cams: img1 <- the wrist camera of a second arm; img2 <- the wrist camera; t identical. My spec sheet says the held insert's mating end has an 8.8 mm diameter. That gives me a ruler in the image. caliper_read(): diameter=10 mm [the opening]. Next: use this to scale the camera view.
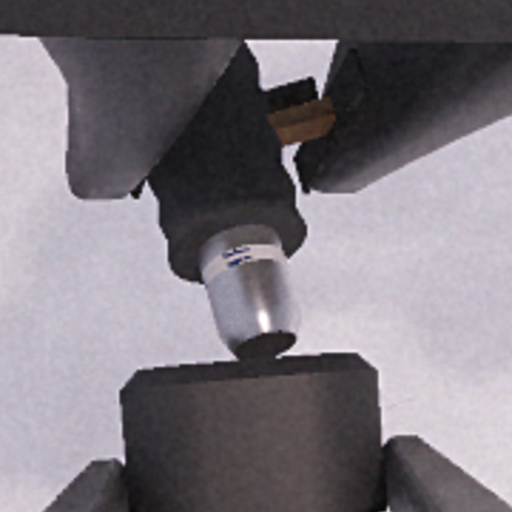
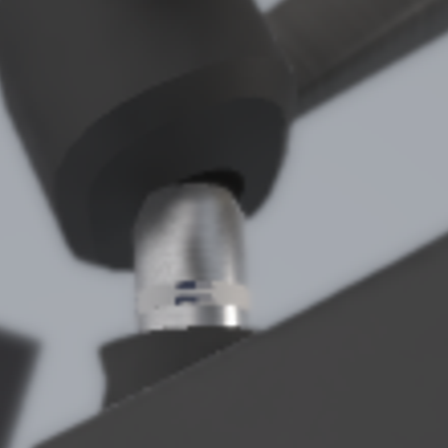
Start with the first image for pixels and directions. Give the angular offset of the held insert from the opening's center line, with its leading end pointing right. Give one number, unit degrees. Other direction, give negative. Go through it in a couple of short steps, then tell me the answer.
Leading end at x=265, y=346
20 mm back along its center line: x=219, y=180
If it were straight, that would be at x=250, y=148
The difference has a component of 32.8 px left
At about 9.64 px/mm, that's 32.8 / 9.64 = 3.4 mm
Its rear end leans asin(3.4 / 20) = 10° that way, so its leading end points right
Answer: 10
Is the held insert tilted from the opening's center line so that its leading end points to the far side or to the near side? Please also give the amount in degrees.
near side, 22°
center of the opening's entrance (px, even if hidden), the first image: x=220, y=364
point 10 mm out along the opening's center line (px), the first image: x=212, y=265
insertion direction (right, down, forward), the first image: [0.08, 1.00, 0.05]
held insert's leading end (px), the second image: x=188, y=198
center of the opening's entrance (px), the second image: x=188, y=208
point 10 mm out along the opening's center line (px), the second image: x=239, y=313
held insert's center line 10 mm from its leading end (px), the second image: x=193, y=326
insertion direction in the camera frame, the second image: [-0.39, -0.89, 0.23]
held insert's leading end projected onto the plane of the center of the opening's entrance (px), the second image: x=181, y=182
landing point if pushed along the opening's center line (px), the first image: x=267, y=360
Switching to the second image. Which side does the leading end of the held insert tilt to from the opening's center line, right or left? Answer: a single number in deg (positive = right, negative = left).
23
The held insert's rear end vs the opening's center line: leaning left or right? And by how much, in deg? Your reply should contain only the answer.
left, 23°
